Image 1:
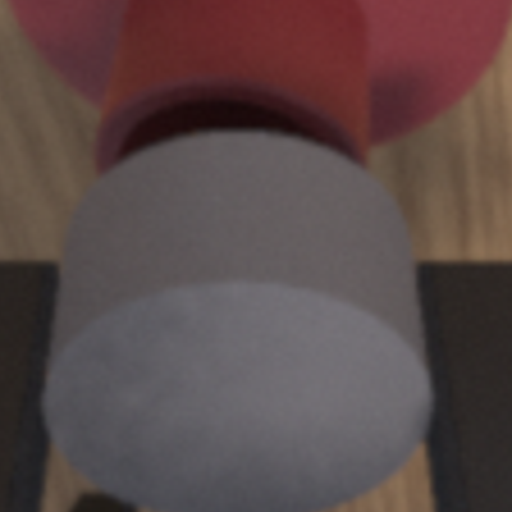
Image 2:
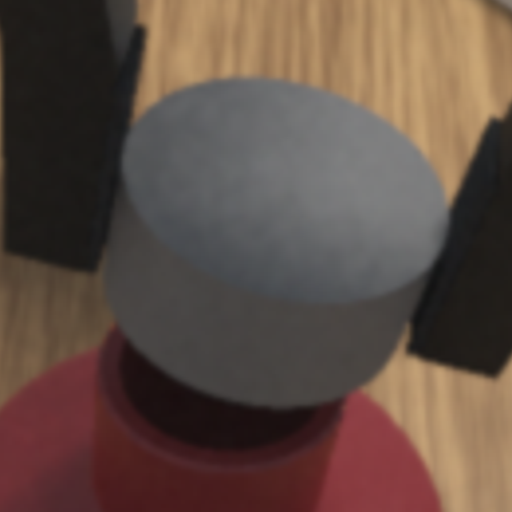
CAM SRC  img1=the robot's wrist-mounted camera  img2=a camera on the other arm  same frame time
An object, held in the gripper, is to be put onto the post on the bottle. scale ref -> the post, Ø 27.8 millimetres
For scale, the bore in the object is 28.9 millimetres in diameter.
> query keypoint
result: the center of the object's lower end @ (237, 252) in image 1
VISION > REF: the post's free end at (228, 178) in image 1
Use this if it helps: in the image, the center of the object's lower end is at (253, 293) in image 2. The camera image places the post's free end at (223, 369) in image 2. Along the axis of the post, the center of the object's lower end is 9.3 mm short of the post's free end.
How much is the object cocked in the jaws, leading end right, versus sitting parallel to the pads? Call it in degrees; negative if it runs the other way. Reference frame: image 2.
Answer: 0
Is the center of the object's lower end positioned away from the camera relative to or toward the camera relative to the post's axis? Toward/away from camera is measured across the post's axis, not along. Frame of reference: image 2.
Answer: Away
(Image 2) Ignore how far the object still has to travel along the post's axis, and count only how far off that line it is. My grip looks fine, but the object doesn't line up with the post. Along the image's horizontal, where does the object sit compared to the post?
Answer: To the right of it.
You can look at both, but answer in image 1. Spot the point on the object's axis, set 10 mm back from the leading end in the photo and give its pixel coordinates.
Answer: (237, 362)
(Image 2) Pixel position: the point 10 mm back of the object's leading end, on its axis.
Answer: (277, 216)
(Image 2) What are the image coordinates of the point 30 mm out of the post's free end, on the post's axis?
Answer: (258, 136)
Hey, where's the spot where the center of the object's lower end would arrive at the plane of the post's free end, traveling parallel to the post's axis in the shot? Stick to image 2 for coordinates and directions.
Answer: (243, 356)
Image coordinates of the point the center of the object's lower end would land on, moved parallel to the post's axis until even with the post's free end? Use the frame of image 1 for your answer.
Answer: (247, 163)
